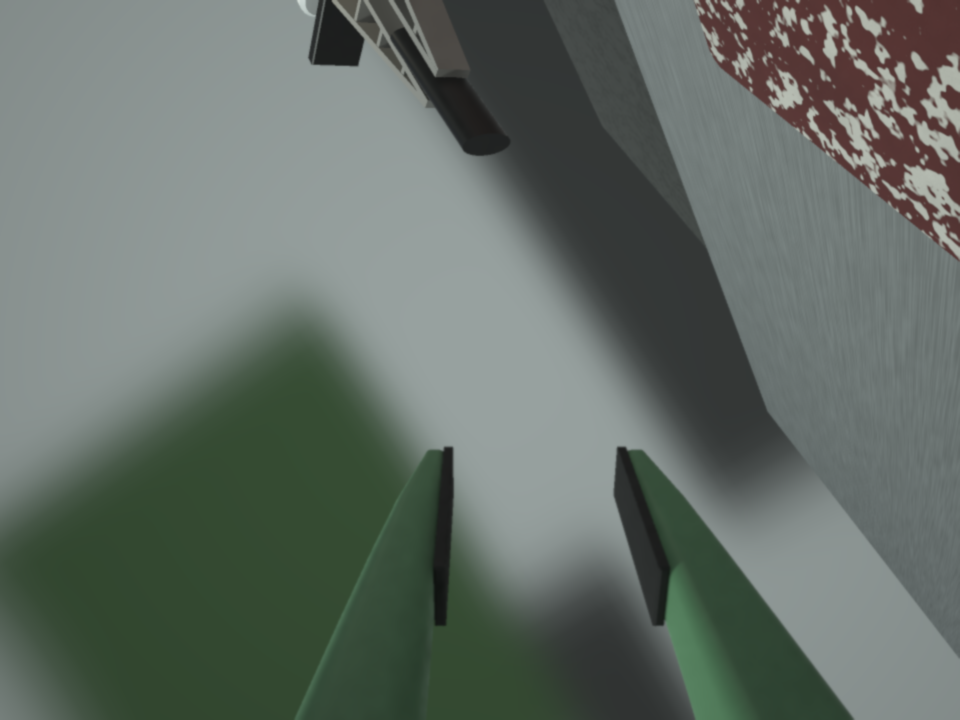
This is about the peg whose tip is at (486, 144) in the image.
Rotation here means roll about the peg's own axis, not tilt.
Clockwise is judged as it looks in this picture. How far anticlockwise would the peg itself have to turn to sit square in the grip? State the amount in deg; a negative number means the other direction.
0
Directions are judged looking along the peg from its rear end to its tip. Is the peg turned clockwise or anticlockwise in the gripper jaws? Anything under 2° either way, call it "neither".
neither
